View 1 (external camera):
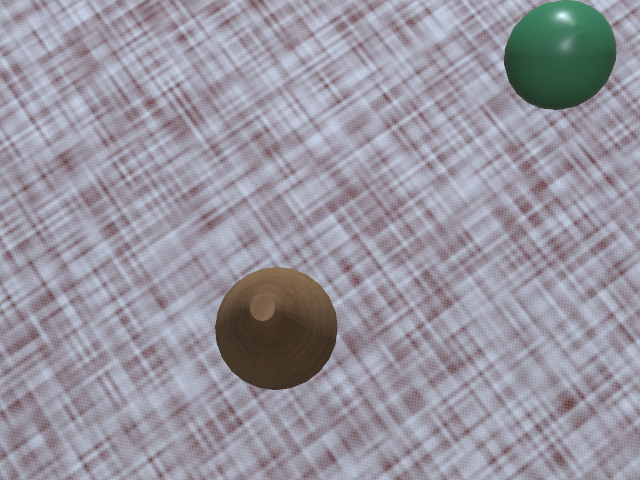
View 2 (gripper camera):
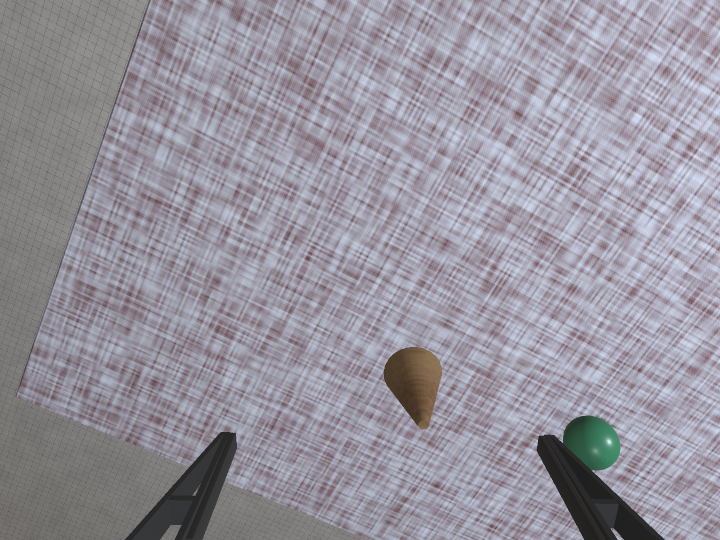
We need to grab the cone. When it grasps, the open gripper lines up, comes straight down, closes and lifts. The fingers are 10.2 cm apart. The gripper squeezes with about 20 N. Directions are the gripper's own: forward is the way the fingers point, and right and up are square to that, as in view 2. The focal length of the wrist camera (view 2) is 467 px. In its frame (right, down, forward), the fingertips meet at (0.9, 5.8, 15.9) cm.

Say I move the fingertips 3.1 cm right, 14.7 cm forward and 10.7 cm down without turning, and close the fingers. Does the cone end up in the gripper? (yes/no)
no

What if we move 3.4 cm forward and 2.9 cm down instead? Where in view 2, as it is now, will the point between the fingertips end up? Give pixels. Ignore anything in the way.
(380, 445)

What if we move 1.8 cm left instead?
(334, 440)

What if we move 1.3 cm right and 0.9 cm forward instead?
(421, 425)

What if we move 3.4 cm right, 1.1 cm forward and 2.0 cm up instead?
(485, 374)

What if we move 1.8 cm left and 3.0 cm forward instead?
(339, 391)

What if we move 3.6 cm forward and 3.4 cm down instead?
(380, 453)

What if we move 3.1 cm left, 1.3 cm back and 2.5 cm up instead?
(287, 397)
